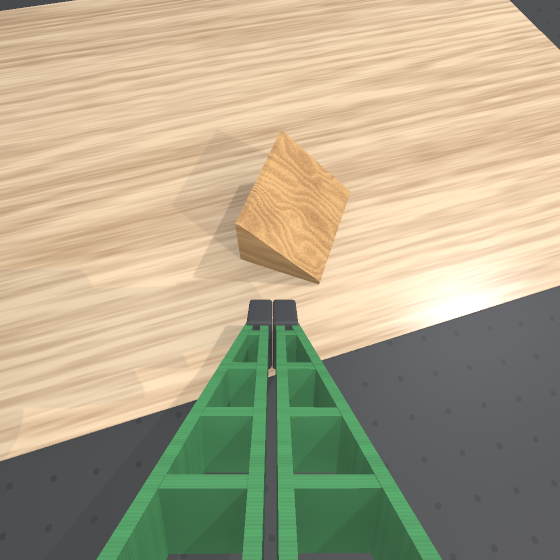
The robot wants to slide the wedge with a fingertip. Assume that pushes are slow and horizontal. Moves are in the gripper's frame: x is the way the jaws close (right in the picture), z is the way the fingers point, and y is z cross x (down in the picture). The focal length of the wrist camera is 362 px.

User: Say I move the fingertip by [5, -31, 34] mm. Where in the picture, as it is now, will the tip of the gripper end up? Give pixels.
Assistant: [285, 223]

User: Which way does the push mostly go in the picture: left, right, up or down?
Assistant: up

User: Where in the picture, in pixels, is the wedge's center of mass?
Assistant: [288, 210]

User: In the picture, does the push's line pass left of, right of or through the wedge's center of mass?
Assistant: Through it

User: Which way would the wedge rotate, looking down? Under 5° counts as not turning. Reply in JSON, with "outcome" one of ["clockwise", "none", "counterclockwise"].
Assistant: {"outcome": "none"}
